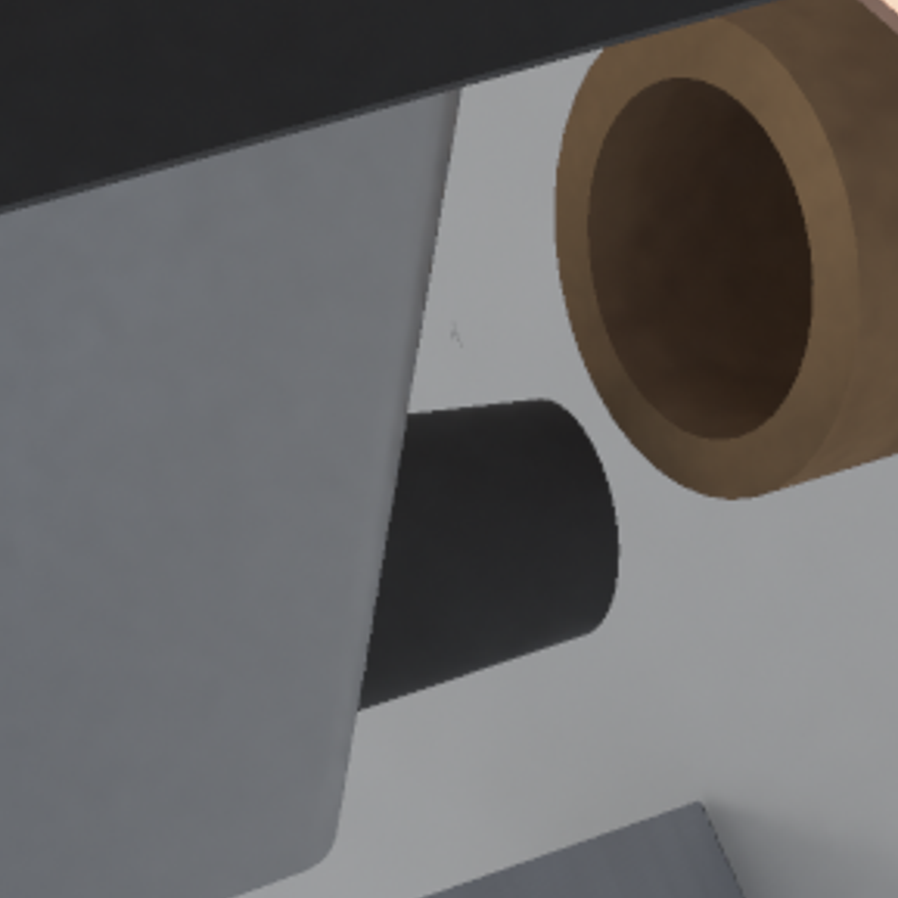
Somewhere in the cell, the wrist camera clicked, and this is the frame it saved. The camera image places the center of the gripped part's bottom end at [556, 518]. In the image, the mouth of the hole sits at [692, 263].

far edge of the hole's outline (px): [596, 299]
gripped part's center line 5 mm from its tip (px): [455, 541]
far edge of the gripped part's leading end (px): [504, 528]
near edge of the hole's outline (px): [805, 221]
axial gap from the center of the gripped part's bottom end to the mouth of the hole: 1 mm
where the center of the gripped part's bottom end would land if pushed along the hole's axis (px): [568, 515]
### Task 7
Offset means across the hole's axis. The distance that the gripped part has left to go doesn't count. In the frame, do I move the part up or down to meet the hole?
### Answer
up
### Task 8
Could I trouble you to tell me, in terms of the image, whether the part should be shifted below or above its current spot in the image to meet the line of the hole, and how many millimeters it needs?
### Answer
Above, 9 mm
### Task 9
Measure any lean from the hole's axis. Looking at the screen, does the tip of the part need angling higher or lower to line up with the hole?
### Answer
Higher
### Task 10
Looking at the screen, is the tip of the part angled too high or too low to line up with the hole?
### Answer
Too low
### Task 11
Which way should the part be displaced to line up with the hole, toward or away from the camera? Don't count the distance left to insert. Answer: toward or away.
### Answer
toward
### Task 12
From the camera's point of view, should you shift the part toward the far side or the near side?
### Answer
The near side
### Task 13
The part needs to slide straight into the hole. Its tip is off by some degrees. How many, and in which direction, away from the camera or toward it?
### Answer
4 degrees, toward the camera.
